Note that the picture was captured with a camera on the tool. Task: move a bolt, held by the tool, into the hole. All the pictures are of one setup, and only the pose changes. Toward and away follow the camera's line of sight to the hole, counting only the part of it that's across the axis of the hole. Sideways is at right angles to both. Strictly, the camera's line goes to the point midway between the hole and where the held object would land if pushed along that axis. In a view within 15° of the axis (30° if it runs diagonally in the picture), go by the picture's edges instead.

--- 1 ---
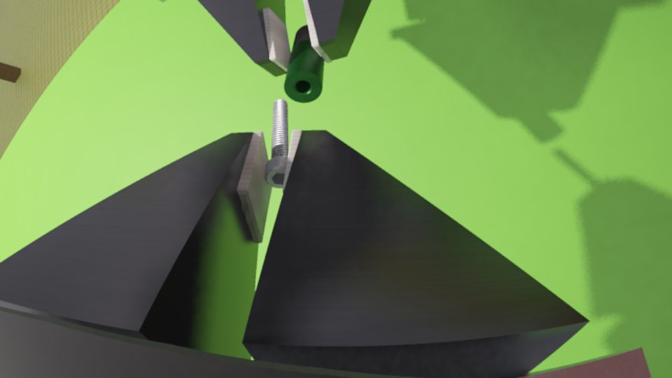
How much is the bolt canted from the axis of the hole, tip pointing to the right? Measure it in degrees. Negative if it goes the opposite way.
-6
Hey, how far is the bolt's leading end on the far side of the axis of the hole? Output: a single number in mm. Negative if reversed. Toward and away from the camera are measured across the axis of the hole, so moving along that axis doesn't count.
1.9
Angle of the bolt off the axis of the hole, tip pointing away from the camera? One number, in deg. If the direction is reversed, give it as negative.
7
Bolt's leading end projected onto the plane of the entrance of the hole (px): (283, 90)

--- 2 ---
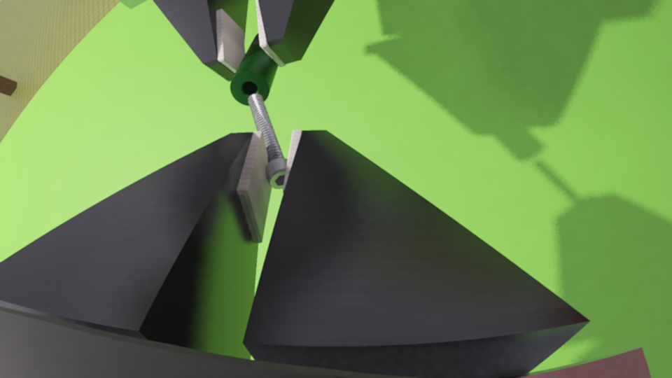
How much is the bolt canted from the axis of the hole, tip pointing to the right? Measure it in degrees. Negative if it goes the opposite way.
-22
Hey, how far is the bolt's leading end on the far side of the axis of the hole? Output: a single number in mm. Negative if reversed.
0.7
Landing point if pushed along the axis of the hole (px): (256, 94)

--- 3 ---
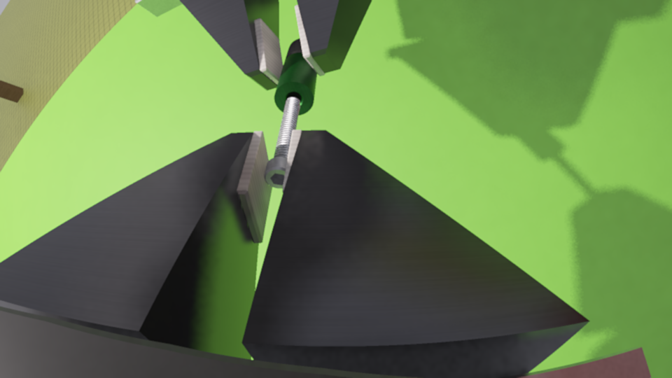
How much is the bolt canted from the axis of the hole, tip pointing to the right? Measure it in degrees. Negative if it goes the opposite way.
0
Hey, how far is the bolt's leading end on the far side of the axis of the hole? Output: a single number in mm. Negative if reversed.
0.0
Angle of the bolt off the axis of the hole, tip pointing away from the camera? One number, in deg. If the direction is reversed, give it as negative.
0
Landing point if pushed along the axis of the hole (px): (294, 99)

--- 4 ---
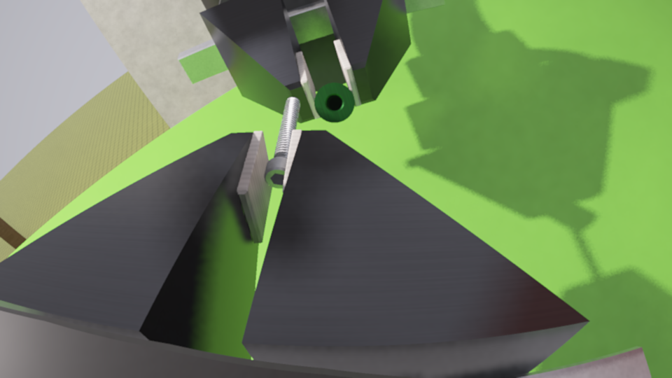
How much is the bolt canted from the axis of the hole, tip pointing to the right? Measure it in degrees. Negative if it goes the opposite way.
0
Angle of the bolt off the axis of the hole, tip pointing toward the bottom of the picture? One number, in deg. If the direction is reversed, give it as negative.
-33
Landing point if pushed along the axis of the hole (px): (293, 103)

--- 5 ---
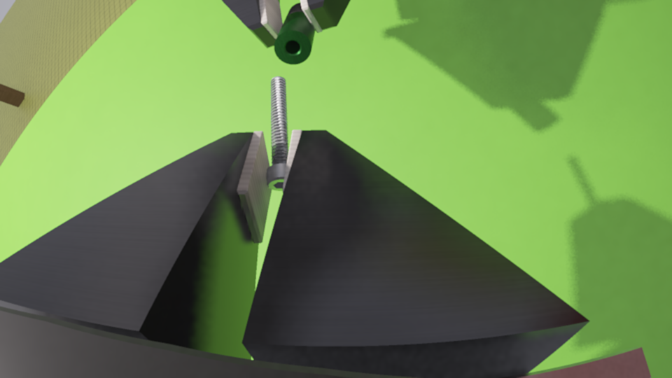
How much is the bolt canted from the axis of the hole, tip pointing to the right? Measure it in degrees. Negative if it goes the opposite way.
-13
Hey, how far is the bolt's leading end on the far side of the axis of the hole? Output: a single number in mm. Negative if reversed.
2.9
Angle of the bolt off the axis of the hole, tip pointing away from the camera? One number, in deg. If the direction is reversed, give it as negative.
-18
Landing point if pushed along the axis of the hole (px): (286, 55)

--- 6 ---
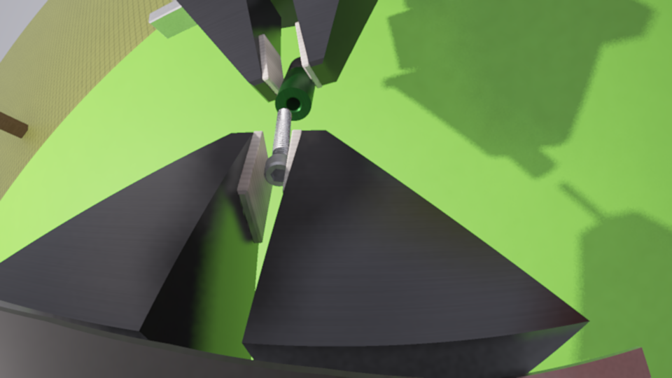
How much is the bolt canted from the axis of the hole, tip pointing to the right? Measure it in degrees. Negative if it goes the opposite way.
-5
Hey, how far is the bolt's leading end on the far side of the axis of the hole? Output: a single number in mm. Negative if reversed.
-0.4
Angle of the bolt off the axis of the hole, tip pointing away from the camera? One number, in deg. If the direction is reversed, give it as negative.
3
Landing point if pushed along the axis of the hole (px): (288, 101)

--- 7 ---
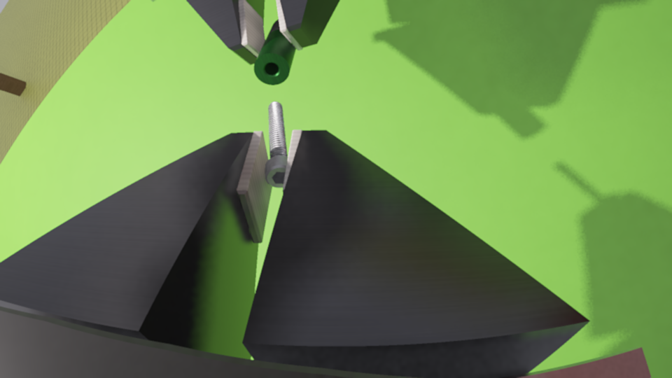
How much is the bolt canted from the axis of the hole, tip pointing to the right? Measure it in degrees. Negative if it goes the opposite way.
-9
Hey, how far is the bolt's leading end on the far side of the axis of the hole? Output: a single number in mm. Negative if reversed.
2.5
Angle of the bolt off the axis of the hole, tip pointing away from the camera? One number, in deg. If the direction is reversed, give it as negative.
7
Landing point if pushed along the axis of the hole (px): (283, 80)
